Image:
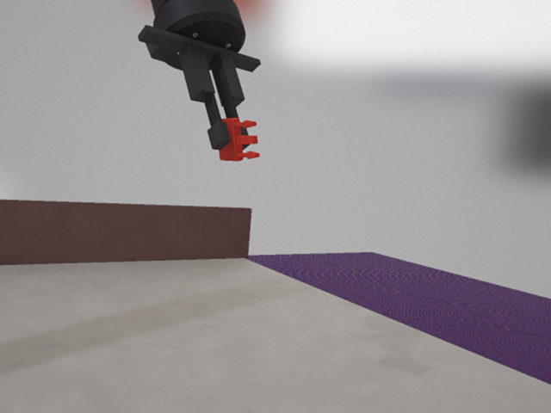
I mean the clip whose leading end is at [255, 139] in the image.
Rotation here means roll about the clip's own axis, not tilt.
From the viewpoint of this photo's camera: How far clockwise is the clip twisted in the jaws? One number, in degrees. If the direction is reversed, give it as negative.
-14
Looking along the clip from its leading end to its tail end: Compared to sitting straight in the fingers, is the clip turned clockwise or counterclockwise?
Counterclockwise
